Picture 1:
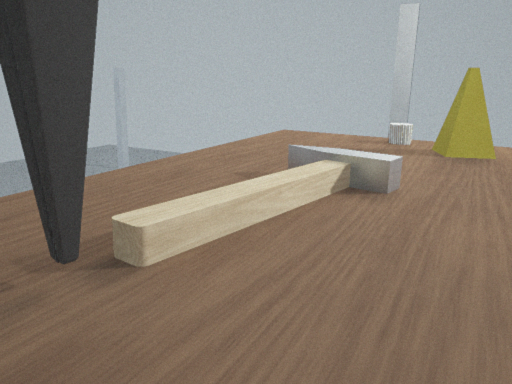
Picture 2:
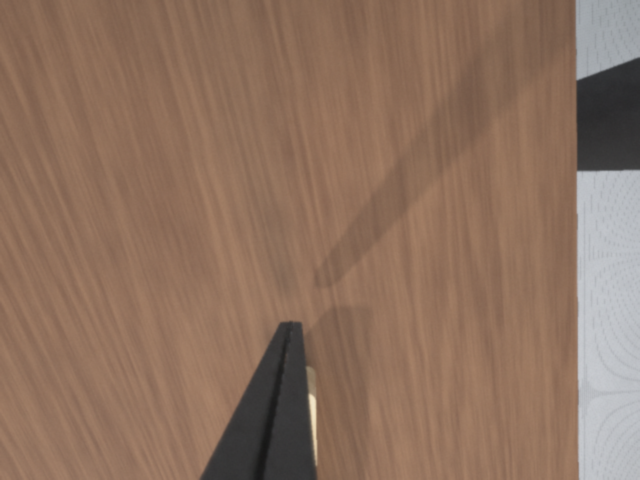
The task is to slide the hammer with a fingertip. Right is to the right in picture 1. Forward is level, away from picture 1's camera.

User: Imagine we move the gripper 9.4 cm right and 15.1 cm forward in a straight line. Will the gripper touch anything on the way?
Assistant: Yes
